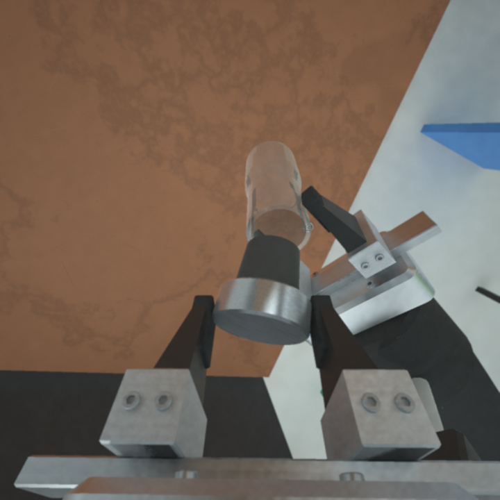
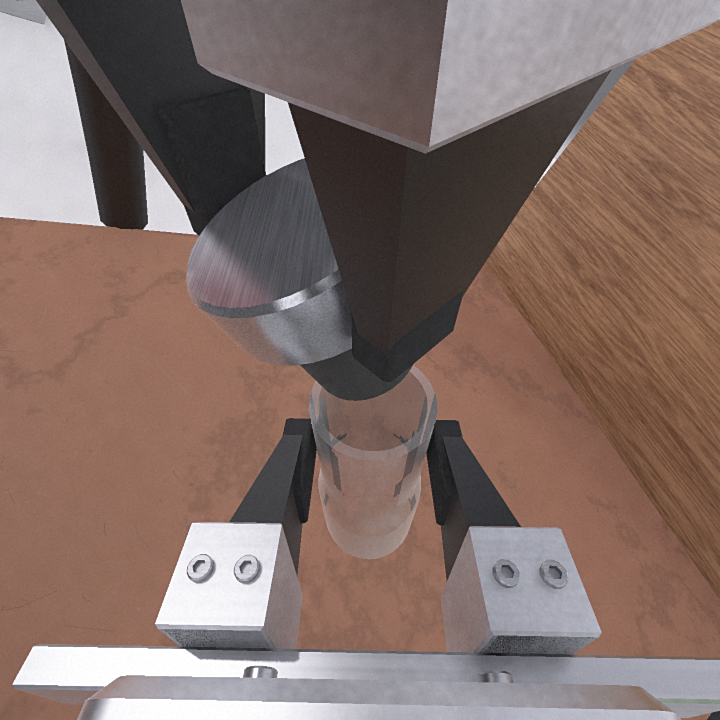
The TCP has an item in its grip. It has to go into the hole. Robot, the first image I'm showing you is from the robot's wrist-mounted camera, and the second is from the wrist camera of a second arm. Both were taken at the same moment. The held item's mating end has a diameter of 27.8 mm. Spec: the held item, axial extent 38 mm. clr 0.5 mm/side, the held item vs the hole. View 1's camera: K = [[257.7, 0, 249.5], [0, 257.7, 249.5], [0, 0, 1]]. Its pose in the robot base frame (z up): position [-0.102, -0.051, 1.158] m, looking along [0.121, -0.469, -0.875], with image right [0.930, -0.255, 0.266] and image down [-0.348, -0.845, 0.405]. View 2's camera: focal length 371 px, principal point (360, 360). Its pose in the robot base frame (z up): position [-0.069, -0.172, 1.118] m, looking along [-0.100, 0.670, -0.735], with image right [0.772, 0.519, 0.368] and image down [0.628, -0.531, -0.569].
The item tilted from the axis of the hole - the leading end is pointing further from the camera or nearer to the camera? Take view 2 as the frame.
further
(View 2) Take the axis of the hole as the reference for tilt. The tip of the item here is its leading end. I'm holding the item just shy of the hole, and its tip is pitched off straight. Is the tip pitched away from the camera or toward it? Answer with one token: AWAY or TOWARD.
AWAY
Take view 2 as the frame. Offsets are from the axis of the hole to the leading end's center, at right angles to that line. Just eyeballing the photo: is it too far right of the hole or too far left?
It's too far left.
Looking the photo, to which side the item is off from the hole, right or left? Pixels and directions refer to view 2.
Left
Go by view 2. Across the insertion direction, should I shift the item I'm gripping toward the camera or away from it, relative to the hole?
I should shift it toward the camera.
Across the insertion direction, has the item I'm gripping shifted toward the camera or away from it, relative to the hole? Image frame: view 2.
It has shifted away from the camera.
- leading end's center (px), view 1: (272, 251)
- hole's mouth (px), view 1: (278, 232)
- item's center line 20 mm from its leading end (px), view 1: (266, 289)
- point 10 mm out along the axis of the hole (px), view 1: (279, 244)
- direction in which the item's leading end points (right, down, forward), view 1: [0.19, -0.82, 0.53]
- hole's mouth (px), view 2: (372, 400)
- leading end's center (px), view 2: (364, 352)
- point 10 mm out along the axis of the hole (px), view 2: (373, 377)
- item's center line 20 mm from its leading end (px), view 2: (331, 295)
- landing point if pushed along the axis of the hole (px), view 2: (364, 391)
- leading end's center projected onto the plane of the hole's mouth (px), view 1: (271, 232)
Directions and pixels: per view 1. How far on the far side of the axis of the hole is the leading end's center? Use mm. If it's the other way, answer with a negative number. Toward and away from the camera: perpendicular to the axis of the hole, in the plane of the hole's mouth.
-1.1
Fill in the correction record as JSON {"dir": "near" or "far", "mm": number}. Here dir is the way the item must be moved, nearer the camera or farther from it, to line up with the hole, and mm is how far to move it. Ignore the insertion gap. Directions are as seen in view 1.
{"dir": "far", "mm": 1.1}
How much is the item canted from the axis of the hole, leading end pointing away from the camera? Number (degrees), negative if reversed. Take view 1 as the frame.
-16
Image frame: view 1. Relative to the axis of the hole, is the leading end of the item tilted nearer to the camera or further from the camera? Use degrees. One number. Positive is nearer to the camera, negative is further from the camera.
16
